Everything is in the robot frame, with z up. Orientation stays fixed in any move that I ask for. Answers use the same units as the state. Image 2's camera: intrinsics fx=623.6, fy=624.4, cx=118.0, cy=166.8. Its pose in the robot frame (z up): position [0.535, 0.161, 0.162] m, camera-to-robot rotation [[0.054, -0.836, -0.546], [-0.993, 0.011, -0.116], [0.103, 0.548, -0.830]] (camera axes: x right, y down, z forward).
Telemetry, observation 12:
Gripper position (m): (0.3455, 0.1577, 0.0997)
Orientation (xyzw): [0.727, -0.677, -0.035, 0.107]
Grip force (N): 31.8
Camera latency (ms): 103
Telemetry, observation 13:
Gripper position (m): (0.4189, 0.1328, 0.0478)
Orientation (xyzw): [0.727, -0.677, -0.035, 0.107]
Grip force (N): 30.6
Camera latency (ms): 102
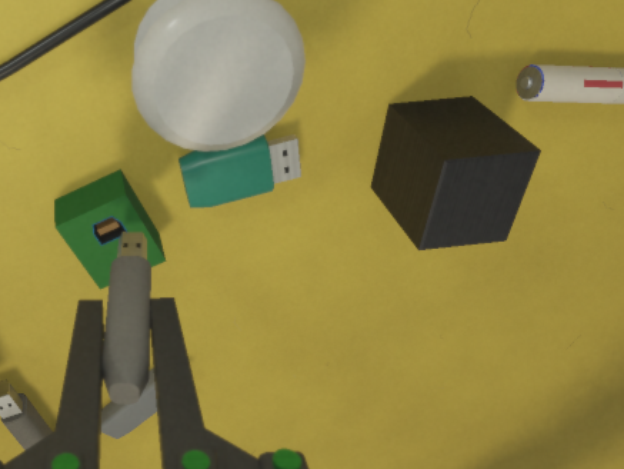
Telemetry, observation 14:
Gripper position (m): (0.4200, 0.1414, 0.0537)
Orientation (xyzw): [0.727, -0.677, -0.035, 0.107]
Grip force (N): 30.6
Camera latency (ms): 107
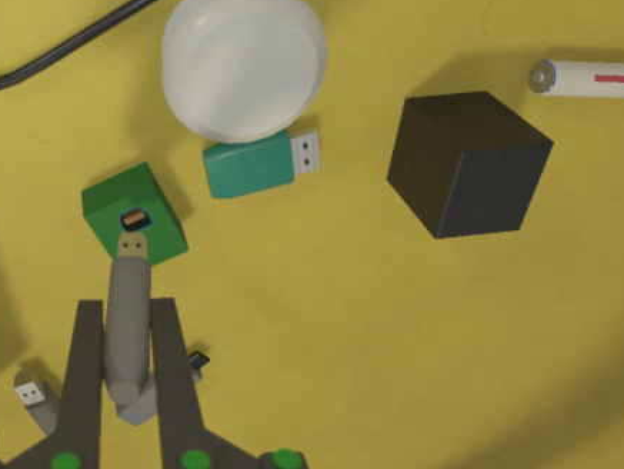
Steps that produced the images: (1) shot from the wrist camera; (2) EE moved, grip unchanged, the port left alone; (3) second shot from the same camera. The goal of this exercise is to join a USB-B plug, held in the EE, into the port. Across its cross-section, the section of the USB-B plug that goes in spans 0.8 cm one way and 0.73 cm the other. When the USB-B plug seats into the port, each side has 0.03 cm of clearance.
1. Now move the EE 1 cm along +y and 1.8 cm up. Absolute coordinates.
(0.4200, 0.1514, 0.0717)
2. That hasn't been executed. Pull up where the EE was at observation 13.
(0.4189, 0.1328, 0.0478)
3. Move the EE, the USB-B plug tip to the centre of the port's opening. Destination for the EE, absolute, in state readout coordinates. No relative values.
(0.4163, 0.1388, 0.0393)
